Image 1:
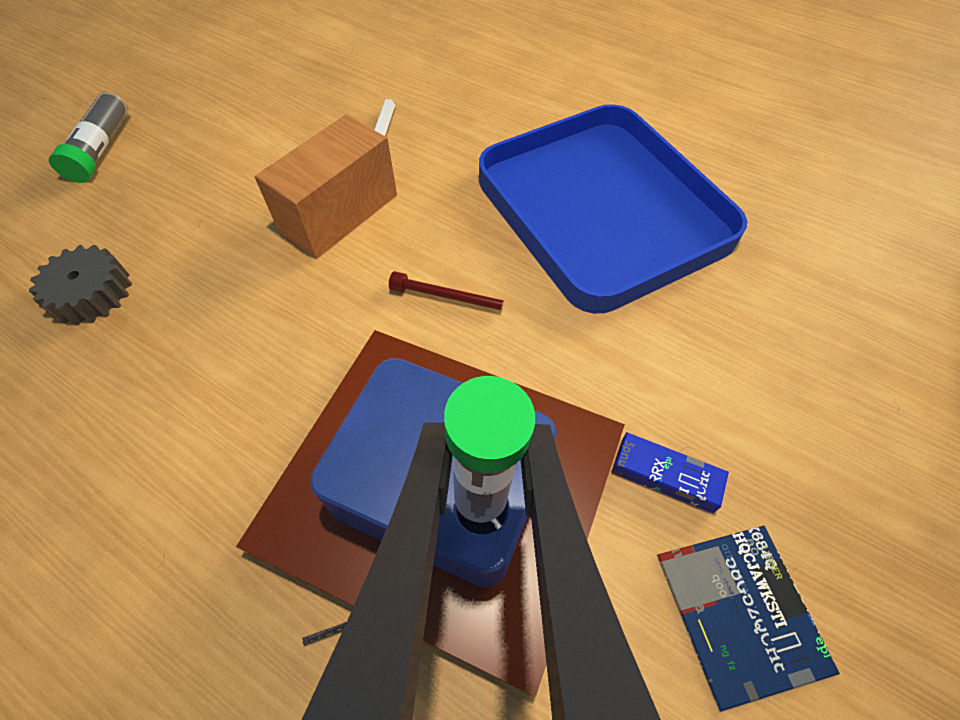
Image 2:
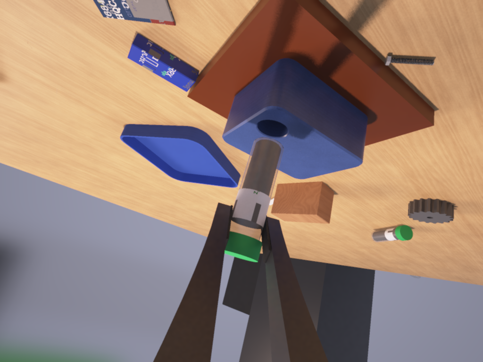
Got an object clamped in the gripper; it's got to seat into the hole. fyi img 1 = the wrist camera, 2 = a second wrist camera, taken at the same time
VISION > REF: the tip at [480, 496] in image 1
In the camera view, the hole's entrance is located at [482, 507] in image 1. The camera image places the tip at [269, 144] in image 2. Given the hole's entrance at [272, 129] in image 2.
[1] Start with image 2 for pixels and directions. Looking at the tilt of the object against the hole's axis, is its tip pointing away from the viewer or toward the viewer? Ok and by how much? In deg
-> 0 degrees

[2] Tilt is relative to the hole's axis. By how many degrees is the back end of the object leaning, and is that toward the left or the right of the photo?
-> 2°, toward the left.

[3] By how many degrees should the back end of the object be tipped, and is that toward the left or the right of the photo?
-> 2°, toward the right.

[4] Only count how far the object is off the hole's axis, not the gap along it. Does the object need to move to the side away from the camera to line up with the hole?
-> No

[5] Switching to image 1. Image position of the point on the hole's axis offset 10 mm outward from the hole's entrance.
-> [482, 499]

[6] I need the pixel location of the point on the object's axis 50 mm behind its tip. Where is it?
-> [486, 440]

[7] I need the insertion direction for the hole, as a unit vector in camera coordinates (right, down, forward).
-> [0.00, 0.51, 0.86]

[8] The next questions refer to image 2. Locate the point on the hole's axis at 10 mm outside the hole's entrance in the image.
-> [268, 144]

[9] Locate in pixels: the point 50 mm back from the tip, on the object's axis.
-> [245, 226]

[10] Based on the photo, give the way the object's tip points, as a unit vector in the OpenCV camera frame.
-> [0.28, -0.90, 0.34]

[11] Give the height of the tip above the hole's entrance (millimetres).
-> 9.7 mm

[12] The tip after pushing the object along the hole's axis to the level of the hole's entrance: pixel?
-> [272, 130]

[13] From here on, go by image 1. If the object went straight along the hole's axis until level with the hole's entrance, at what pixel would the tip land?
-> [480, 504]
